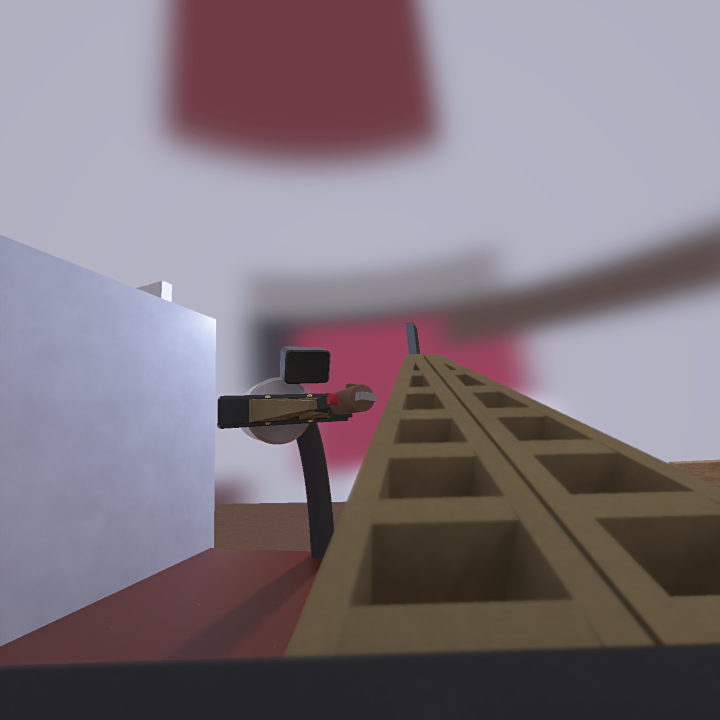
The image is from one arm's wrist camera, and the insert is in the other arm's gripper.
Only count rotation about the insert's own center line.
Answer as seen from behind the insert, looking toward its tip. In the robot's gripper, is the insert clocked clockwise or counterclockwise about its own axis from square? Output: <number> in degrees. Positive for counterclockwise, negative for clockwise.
9
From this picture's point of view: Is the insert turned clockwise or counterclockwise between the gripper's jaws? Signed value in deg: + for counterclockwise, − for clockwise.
-9
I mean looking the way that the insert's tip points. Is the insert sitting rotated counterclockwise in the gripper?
yes
